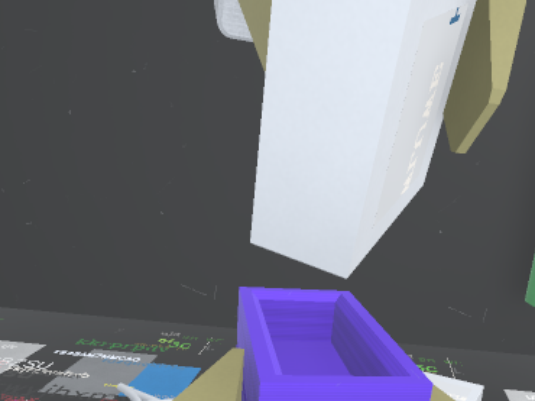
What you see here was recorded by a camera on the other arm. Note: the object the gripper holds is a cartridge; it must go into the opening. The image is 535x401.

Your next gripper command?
Swing the cartridge's back end 5 degrees left and 19 degrees farther from the camera, pivoting on its leading end. Turn it 32 degrees counterclockwise, as seen from its back end. Shift the cartridge 3.7 mm left and 2.6 mm closer to the camera. Then push it straight in.
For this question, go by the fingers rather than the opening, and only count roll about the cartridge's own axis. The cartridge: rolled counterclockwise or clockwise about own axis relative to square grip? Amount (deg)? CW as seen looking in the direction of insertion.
31 degrees clockwise
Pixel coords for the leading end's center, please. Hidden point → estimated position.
[348, 211]
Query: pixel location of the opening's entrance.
[315, 325]
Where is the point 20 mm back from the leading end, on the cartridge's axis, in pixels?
[372, 94]
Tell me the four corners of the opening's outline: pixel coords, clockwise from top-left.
[258, 292], [335, 295], [397, 372], [285, 370]
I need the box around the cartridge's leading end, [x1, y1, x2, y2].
[249, 163, 422, 280]
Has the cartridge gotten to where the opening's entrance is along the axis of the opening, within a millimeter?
no
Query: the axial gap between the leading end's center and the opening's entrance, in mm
21.1
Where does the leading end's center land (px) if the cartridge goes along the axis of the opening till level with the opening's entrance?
[335, 322]
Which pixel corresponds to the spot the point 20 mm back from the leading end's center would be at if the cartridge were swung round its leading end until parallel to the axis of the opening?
[361, 89]
